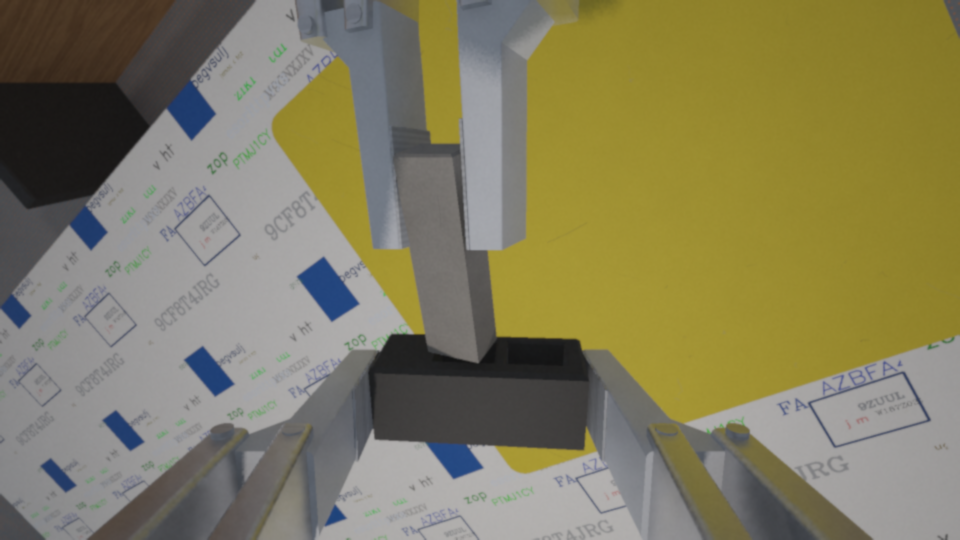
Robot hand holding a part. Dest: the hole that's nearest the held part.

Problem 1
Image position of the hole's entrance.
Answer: [466, 350]

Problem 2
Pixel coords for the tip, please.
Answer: [463, 347]

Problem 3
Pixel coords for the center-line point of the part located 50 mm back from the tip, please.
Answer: [440, 192]

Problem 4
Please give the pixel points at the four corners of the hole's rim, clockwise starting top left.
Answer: [442, 339], [496, 340], [494, 362], [434, 360]

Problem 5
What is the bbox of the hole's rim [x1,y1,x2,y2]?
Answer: [434, 339, 496, 362]

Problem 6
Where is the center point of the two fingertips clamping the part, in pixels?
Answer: [450, 243]

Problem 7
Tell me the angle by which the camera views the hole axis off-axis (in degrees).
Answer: 61.1°

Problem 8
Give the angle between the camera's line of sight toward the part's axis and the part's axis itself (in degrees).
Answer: 55.3°

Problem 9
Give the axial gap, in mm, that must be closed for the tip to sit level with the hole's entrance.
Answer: 2 mm

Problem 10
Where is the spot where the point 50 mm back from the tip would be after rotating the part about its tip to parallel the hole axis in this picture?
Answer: [458, 186]

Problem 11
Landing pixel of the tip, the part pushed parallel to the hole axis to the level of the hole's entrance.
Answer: [463, 354]

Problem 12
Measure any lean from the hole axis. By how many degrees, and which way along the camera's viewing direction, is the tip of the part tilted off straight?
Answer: 6.4° away from the camera

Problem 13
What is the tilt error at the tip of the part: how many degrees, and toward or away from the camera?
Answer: 6.4° away from the camera

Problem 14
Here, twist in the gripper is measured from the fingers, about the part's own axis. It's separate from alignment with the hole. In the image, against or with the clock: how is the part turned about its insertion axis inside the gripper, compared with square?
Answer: with the clock

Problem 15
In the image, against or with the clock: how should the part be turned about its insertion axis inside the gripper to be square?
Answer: against the clock

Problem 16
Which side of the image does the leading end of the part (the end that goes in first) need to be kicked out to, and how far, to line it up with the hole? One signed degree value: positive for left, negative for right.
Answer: 5.4°

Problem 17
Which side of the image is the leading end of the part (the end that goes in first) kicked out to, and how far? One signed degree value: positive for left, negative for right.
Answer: -5.4°

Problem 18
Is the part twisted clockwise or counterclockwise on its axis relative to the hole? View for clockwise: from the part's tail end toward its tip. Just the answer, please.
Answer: clockwise

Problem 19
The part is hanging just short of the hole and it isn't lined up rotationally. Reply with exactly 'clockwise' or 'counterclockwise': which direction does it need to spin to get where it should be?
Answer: counterclockwise

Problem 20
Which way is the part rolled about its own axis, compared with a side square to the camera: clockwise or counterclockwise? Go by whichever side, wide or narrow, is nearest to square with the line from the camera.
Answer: clockwise

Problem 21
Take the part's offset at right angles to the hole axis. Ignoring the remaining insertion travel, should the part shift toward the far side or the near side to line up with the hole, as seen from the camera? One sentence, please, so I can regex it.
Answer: It should shift toward the far side.

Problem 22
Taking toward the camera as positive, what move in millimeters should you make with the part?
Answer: -2 mm
